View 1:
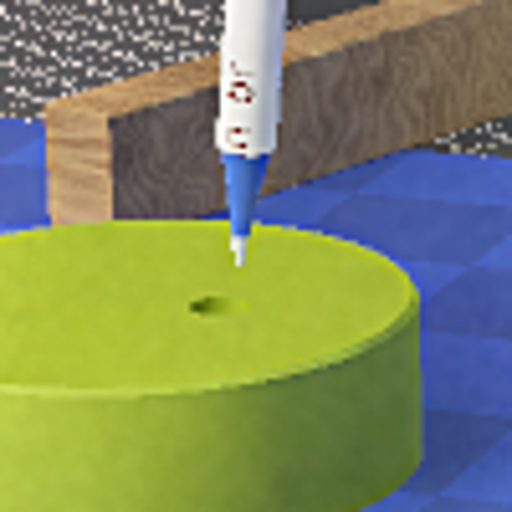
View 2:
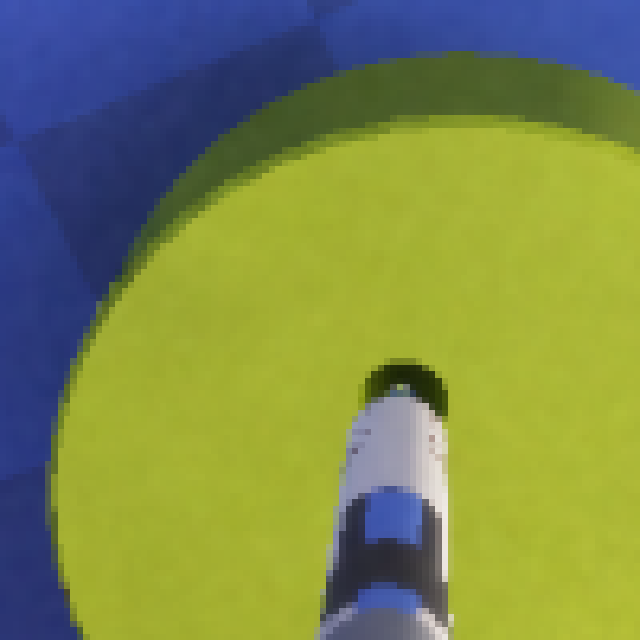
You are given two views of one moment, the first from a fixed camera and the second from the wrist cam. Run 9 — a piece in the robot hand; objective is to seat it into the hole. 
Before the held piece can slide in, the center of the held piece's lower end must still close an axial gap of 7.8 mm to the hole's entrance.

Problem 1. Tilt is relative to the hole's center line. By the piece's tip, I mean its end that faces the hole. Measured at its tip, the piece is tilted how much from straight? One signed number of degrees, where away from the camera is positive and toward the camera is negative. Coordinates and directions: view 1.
+9°
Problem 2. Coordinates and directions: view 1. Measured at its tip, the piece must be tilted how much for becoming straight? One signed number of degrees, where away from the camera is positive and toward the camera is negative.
-9°
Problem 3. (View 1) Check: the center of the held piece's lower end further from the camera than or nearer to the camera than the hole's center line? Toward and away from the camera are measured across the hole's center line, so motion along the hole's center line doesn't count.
Nearer
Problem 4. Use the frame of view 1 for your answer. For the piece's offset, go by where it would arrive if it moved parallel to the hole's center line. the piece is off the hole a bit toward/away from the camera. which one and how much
toward, 3.8 mm
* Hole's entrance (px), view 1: [219, 305]
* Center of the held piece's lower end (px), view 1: [239, 265]
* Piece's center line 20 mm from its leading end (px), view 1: [246, 150]
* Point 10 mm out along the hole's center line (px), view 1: [216, 245]
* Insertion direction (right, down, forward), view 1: [0.02, 0.94, 0.35]
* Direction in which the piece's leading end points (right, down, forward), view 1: [-0.08, 0.87, 0.49]
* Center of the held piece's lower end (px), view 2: [400, 388]
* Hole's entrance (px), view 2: [403, 401]
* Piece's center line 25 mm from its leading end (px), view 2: [395, 455]
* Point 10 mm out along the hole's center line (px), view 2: [398, 443]
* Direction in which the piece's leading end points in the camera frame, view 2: [-0.04, -0.05, 1.00]
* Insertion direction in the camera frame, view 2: [0.00, -0.23, 0.97]
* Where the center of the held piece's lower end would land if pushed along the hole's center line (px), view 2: [403, 358]
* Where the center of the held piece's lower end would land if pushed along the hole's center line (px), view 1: [240, 312]
